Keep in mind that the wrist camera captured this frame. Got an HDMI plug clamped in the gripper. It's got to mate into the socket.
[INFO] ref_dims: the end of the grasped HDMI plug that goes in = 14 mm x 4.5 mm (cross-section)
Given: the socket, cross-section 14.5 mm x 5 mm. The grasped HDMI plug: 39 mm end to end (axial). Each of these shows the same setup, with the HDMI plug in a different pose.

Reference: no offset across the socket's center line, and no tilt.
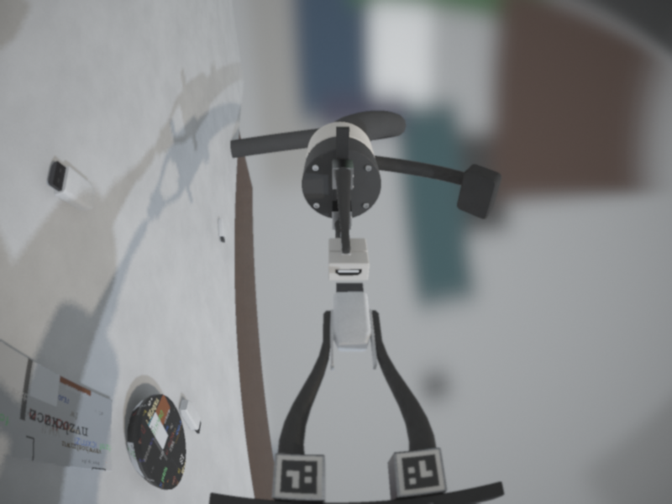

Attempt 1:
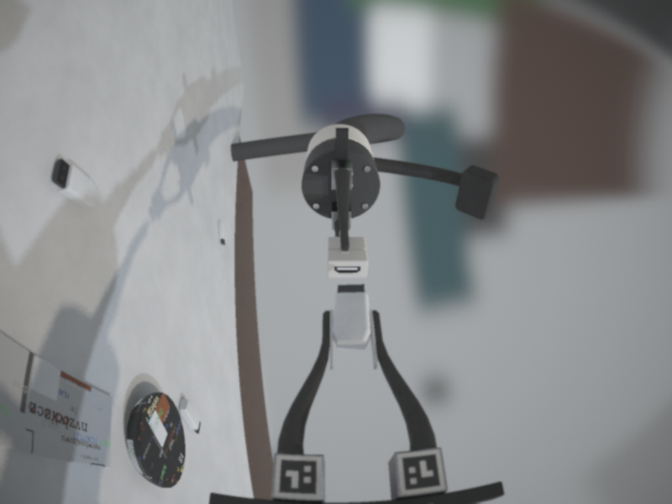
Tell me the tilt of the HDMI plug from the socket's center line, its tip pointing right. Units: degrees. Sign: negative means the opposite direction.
2
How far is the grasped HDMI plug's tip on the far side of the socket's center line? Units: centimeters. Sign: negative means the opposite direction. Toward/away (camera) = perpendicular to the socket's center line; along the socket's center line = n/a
0.11
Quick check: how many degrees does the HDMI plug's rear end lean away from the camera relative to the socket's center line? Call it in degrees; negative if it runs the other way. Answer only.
-3
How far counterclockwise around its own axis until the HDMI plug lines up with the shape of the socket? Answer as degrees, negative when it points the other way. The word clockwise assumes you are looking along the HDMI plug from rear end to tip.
-4
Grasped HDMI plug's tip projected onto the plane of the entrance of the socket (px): (350, 271)

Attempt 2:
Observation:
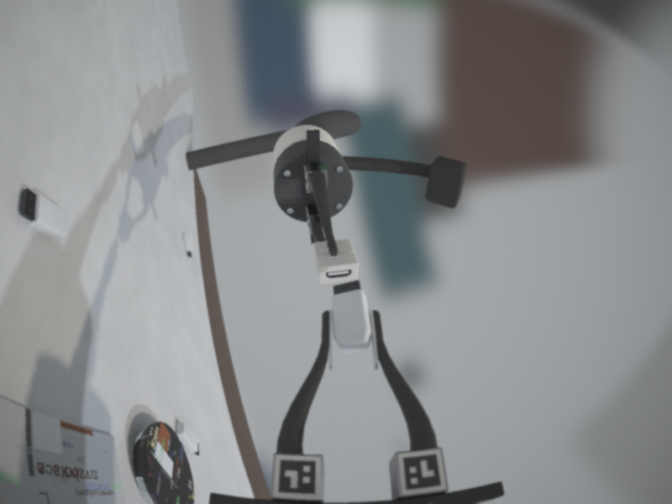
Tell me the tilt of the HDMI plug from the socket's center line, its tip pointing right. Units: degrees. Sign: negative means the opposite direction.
7
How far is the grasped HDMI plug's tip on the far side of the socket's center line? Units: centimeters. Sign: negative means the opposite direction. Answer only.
-0.18
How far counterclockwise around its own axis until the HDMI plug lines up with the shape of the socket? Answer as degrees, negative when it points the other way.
-16
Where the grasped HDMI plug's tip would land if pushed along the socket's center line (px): (342, 270)
